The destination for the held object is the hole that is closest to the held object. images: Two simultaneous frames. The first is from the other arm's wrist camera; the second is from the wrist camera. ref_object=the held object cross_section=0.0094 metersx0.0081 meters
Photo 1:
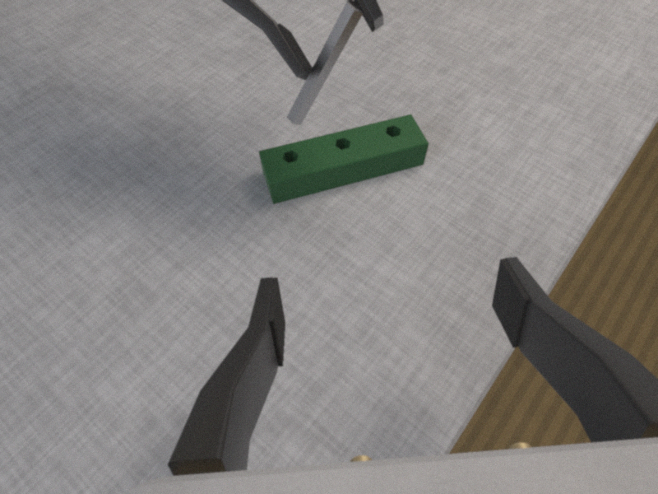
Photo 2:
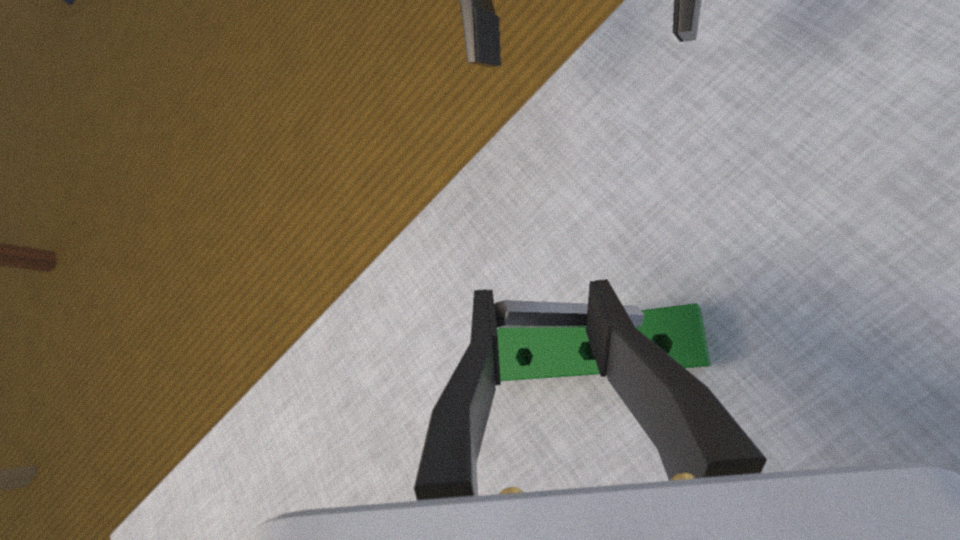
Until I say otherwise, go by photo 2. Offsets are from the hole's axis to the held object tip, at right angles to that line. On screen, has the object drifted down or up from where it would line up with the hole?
Up
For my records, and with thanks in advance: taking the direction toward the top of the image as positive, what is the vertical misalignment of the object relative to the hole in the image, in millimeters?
+8.9 mm
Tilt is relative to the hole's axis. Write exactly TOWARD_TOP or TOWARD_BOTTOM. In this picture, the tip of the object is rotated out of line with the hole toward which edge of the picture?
TOWARD_TOP
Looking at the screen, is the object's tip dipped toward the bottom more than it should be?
No
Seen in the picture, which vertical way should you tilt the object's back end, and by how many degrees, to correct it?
Up, 2°
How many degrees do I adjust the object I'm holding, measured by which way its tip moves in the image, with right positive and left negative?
-30°
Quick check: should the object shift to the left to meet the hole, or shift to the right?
It should shift to the right.
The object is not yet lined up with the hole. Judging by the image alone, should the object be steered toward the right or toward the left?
Toward the right
